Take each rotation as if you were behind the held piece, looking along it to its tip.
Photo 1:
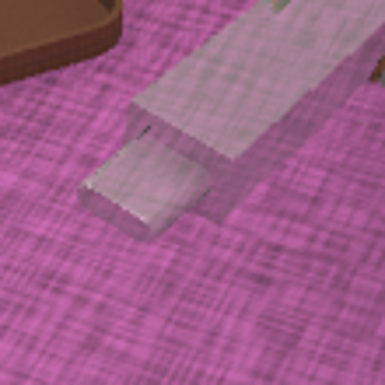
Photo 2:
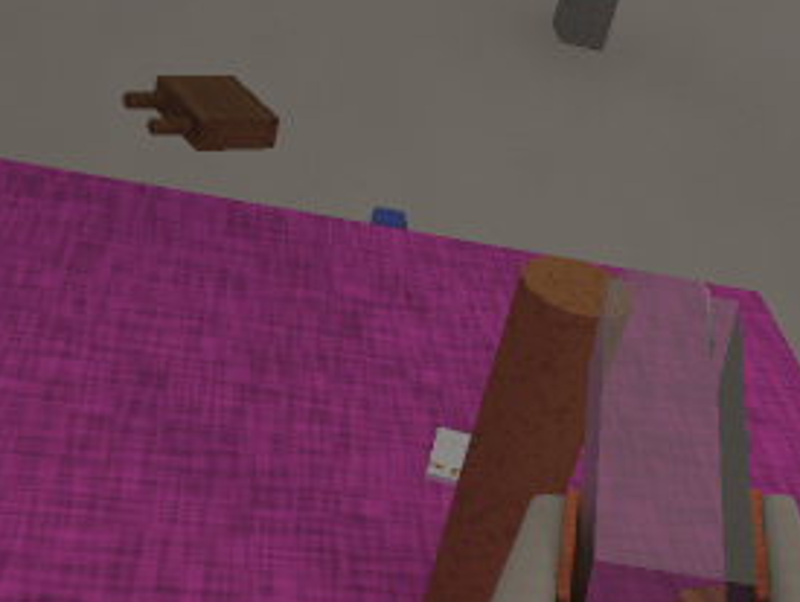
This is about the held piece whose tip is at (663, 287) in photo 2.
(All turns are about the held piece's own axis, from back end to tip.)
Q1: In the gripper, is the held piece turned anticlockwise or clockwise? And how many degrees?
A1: Clockwise, 11 deg
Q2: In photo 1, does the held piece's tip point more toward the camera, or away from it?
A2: Toward
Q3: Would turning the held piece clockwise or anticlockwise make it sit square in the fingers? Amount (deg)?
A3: Anticlockwise, 11 deg
